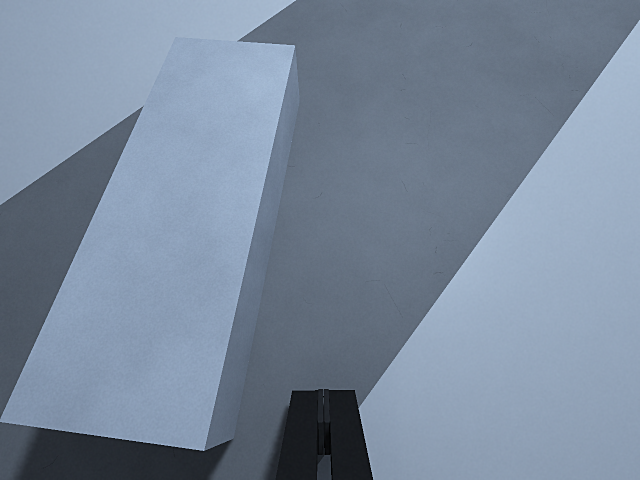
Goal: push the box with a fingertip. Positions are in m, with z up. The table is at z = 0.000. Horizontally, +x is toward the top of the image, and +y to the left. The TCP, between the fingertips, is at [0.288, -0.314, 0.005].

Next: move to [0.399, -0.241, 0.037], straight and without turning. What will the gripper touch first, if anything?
The box
